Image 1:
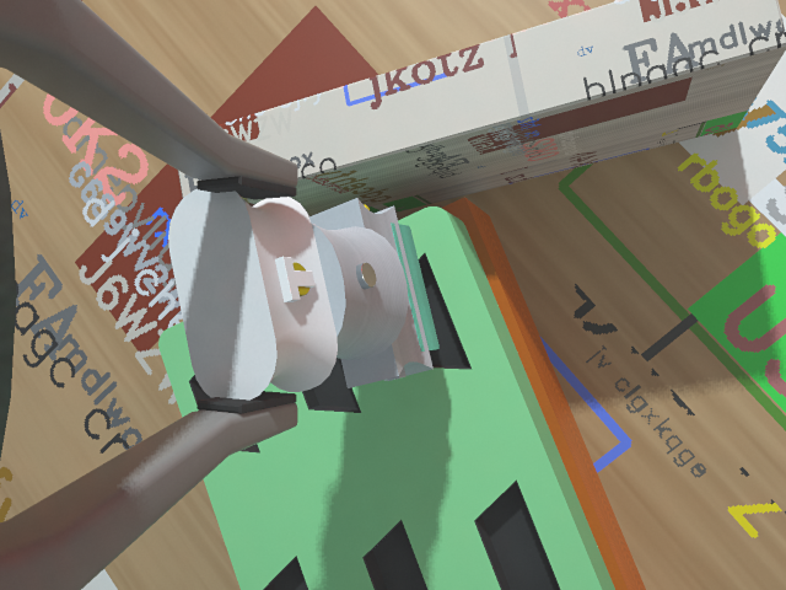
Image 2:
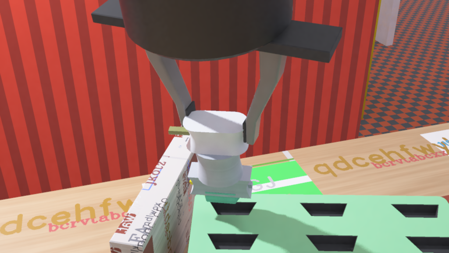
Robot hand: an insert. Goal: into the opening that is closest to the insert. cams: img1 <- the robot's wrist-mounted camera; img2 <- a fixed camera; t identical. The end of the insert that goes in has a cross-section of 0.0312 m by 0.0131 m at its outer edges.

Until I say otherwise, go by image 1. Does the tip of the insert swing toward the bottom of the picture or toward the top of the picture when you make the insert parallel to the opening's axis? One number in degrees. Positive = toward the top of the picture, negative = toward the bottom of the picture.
-2

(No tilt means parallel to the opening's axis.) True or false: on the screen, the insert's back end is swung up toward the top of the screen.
False

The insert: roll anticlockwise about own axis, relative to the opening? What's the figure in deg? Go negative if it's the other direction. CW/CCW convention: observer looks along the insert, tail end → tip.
-8

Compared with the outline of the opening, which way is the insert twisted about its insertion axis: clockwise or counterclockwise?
It's twisted clockwise.

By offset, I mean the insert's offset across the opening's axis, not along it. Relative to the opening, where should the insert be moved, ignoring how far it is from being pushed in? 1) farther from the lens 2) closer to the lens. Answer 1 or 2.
2

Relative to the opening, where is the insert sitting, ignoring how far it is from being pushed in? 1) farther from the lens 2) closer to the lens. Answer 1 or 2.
1

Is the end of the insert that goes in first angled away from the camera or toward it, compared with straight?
toward
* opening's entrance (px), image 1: (423, 320)
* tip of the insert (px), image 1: (403, 293)
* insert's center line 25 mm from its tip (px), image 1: (348, 293)
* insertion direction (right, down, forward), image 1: [0.30, 0.03, 0.95]
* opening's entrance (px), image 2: (233, 208)
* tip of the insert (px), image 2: (222, 195)
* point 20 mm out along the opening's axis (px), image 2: (233, 184)
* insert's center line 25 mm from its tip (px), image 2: (220, 169)
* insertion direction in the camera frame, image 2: [0.01, 0.88, 0.48]
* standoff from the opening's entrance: 10 mm
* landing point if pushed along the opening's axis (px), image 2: (222, 207)
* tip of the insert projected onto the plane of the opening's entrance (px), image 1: (414, 294)

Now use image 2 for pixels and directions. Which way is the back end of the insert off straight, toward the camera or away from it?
Toward the camera, by 12°.

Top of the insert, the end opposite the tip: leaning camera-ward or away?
Camera-ward

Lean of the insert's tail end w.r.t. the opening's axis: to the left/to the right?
left

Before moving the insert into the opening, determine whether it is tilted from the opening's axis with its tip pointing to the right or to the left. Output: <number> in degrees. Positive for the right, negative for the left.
3
